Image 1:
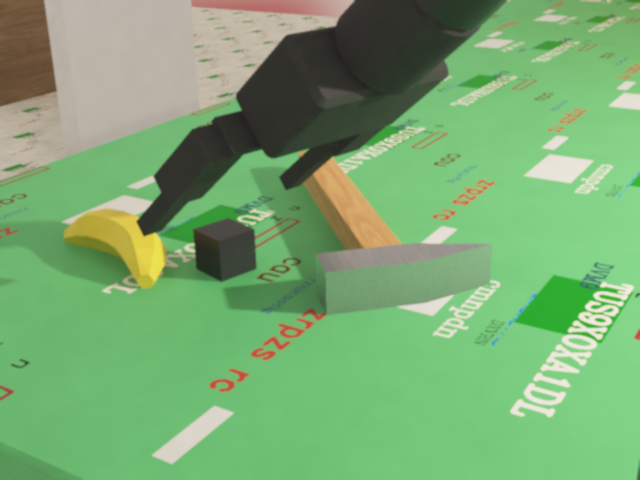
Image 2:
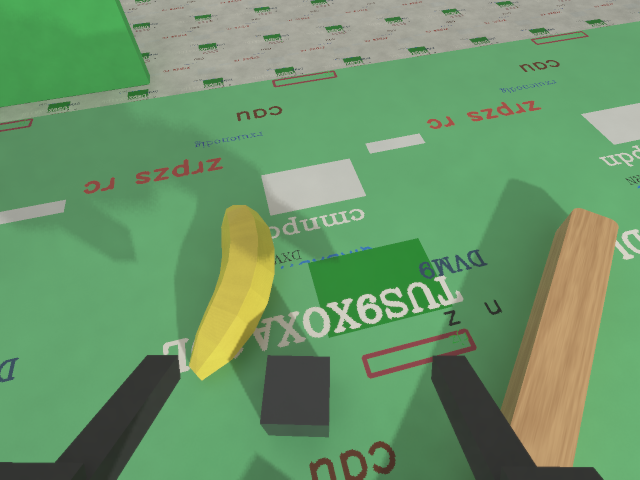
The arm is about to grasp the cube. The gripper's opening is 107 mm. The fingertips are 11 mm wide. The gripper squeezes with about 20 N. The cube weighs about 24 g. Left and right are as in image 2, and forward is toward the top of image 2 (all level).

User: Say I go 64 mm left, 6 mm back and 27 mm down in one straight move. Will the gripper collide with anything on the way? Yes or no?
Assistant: Yes
